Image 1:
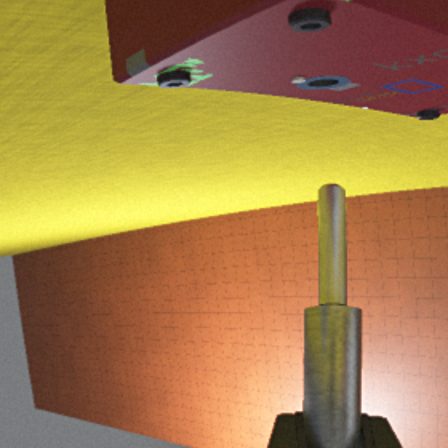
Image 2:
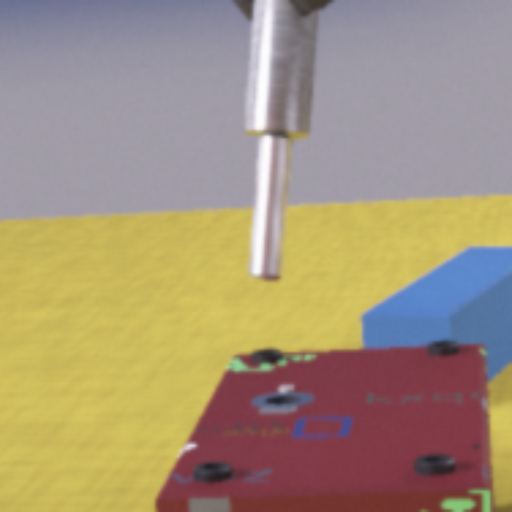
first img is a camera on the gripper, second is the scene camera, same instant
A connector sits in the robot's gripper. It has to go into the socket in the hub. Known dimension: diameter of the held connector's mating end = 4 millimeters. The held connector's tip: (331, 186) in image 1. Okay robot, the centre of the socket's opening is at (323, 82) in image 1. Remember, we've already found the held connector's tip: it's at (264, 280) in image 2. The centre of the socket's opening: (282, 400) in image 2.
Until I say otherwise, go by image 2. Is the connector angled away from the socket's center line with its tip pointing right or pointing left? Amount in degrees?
Left, 9°

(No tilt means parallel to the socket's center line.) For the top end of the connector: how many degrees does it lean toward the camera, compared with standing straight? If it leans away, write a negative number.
-14°
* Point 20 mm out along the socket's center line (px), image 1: (338, 219)
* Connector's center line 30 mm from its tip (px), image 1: (332, 397)
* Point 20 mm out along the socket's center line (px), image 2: (271, 240)
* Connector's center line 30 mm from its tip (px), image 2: (284, 37)
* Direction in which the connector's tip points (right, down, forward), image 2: [-0.08, 1.00, -0.04]
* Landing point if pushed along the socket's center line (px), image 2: (273, 401)
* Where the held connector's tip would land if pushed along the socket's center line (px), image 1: (319, 84)

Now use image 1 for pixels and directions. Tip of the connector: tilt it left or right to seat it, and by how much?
Left by 4°

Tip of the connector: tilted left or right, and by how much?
Right by 4°
